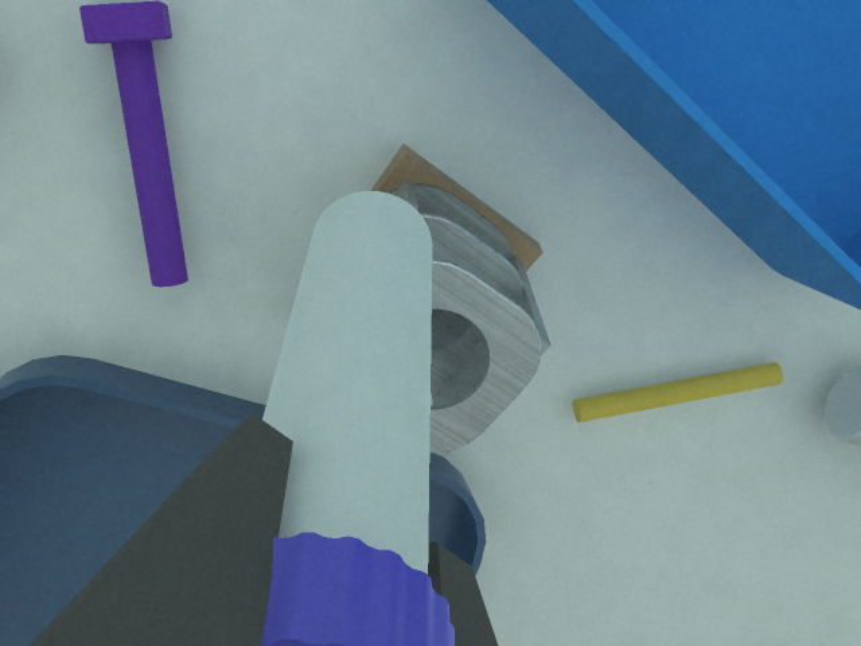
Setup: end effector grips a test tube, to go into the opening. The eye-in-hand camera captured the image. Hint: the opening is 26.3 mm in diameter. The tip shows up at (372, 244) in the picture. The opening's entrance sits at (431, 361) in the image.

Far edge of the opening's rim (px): (433, 409)
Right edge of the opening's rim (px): (490, 357)
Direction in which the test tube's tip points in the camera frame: [0.01, -0.53, 0.85]

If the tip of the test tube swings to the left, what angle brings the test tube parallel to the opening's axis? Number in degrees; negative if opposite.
3

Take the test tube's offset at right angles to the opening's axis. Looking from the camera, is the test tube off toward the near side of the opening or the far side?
Near side

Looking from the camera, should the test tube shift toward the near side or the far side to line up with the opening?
Far side

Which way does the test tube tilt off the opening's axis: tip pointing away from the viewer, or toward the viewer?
Toward

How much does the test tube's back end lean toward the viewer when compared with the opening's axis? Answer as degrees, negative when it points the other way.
-3
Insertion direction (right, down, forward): [-0.05, -0.48, 0.88]
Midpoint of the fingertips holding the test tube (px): (349, 504)
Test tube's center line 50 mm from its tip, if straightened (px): (370, 376)
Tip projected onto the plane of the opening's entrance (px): (372, 227)
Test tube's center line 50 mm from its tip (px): (351, 393)

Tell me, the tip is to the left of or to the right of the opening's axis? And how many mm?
Left, 11 mm

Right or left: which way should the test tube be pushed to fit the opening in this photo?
It should be pushed to the right.
